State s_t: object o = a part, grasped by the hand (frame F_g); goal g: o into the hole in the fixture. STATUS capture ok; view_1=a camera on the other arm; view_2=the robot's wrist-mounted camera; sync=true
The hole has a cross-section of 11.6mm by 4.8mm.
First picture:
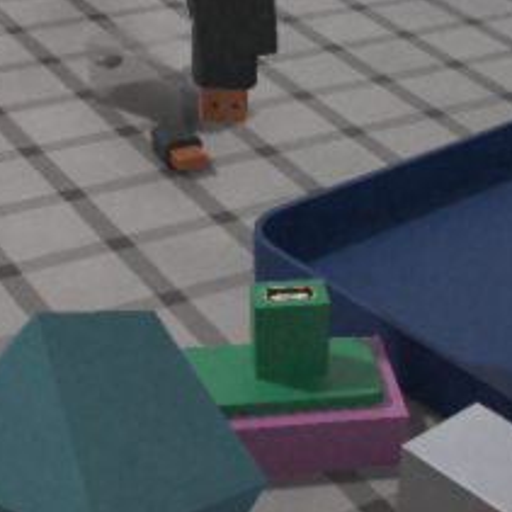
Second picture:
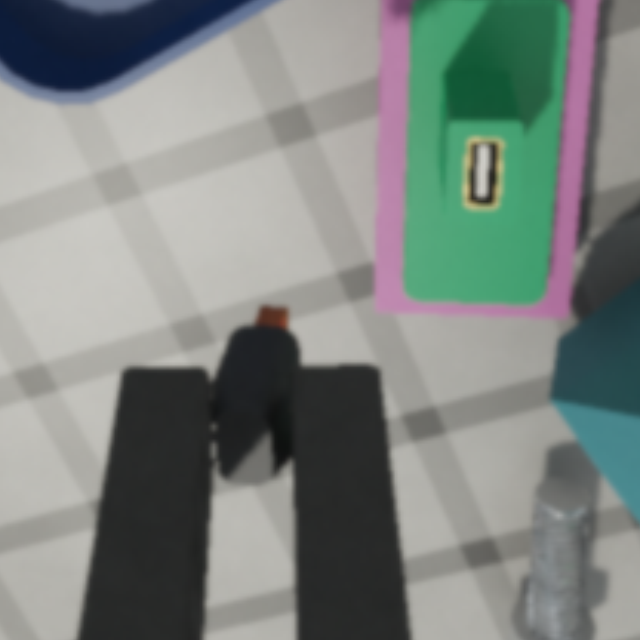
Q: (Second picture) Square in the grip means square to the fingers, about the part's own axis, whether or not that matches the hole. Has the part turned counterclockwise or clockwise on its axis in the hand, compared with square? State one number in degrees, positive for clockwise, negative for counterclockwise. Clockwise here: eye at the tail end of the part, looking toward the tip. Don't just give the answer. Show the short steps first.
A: Across its tip, its midline runs from (261, 338) to (290, 339)
Square in the fingers, that would run from (261, 337) to (290, 339)
So it's rolled about 2° counterclockwise
Final answer: -2
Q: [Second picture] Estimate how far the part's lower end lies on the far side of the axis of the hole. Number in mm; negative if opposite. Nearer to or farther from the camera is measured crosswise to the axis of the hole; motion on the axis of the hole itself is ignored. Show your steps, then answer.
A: The second picture: tip at (276, 338), hole at (483, 173)
The first picture: tip at (222, 119), hole at (289, 293)
Let g be the gap along the axis, d the offset away from the second picture's camera, and s the offset to the right in the second picture
s ≈ -31.6 mm
In the second picture it looks 18.7 mm out along the axis: 0.47 g + 0.87 d + 0.15 s = 18.7
In the first picture it looks 40.7 mm out along the axis: 0.86 g - 0.09 d - 0.5 s = 40.7
Solving: g = 30.1 mm, d = 10.7 mm
Final answer: 10.7
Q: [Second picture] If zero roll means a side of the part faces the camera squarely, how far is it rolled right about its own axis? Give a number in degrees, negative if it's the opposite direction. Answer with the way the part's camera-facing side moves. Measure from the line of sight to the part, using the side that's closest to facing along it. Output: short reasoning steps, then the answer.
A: Across its tip, its midline runs from (261, 338) to (290, 339)
Square to the camera, that would run from (262, 334) to (290, 343)
So it's rolled about 18° left
Final answer: -18
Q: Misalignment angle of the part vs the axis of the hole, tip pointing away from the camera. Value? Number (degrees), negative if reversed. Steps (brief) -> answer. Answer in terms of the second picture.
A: If it were straight, the part would be seen about 36° from end-on
It's seen about 32° from end-on
Its tail end leans 36 - 32 = 4° closer to the camera, so its tip points farther from the camera
Final answer: 4
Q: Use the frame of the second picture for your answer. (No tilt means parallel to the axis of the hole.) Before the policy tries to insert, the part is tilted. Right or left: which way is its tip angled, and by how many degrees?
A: Right, 4 degrees
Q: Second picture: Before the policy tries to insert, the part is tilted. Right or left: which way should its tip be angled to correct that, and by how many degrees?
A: Left, 4 degrees
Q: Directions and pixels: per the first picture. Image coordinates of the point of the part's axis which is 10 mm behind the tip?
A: (224, 76)
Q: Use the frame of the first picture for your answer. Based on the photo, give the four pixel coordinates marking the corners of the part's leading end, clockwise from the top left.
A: (199, 116), (243, 117), (246, 123), (201, 122)
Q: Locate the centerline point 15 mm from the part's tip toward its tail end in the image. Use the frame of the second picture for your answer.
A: (258, 398)
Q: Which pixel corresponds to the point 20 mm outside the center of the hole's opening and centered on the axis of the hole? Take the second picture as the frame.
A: (494, 238)
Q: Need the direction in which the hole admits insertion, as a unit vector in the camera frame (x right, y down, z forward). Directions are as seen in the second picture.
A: [0.09, -0.39, 0.92]
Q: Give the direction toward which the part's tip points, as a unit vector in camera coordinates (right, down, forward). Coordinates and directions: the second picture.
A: [0.17, -0.31, 0.94]
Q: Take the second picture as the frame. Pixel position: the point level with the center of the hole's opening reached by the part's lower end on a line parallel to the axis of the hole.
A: (289, 231)
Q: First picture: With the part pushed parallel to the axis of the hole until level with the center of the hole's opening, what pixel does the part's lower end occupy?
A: (227, 234)
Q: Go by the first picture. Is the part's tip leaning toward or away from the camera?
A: It's leaning toward the camera.
